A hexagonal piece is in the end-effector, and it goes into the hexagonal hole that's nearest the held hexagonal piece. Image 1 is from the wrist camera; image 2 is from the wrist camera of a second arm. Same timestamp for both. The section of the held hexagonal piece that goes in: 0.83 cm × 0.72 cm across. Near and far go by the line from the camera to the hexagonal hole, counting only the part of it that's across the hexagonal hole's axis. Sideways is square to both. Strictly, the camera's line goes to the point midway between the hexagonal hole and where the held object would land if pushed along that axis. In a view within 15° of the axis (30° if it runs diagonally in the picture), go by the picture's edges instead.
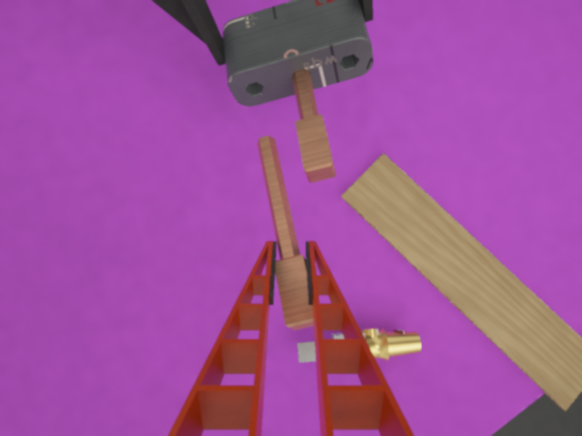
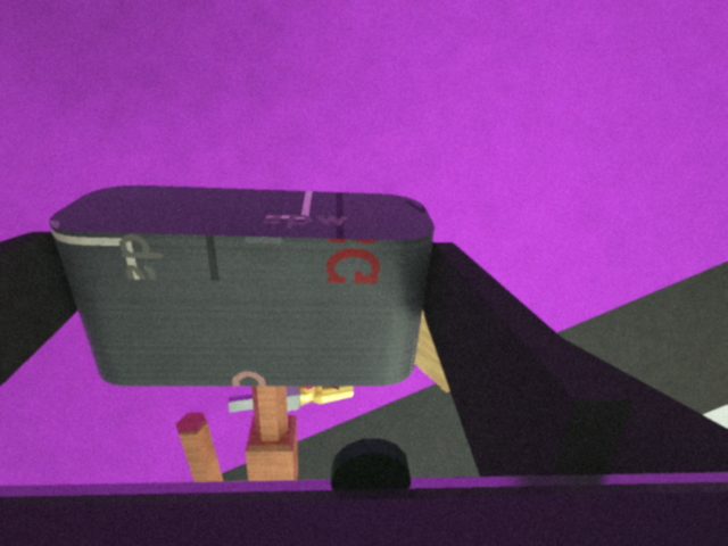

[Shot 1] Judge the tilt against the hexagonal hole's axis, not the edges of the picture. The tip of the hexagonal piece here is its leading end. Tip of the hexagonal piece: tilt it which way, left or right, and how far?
3° to the right

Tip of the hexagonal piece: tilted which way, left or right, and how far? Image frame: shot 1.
3° to the left

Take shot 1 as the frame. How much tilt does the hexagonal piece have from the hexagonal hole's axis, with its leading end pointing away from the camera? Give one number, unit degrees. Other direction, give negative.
-1

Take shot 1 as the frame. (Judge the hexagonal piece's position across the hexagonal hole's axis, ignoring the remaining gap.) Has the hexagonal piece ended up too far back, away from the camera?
Yes

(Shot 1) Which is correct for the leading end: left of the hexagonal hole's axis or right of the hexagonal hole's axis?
Right
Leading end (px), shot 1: (265, 139)
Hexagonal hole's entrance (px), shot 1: (254, 89)
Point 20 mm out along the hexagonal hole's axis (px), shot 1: (259, 124)
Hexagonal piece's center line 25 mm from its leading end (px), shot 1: (275, 189)
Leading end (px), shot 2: (191, 421)
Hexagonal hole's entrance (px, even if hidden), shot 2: (164, 346)
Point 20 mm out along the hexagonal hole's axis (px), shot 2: (178, 411)
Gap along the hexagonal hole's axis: 2.7 cm
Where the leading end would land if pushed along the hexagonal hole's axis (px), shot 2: (174, 338)
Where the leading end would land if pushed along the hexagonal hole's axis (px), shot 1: (259, 92)

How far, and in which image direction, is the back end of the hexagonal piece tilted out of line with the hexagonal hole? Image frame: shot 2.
3° to the right

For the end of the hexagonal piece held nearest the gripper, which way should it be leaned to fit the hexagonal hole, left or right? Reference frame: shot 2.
left
